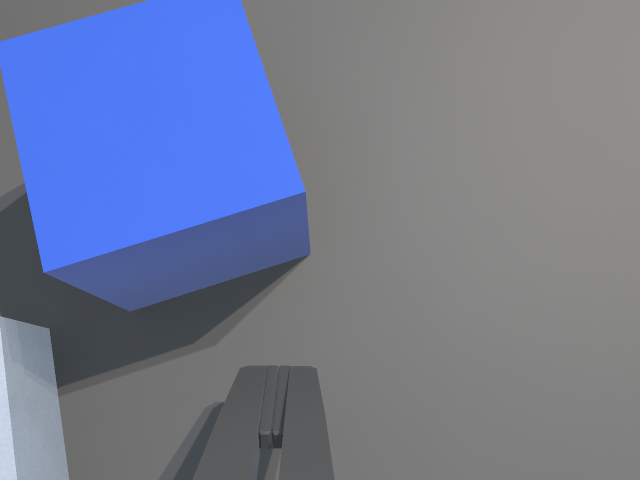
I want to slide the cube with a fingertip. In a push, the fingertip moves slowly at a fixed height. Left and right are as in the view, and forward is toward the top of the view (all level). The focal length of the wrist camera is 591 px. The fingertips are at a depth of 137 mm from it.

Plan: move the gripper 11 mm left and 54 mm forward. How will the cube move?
It slides, and turns counterclockwise by about 20° (seen from above).

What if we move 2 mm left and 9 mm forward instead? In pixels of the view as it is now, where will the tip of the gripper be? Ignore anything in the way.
(272, 333)

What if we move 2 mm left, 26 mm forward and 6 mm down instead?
(272, 267)

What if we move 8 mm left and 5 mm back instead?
(243, 396)
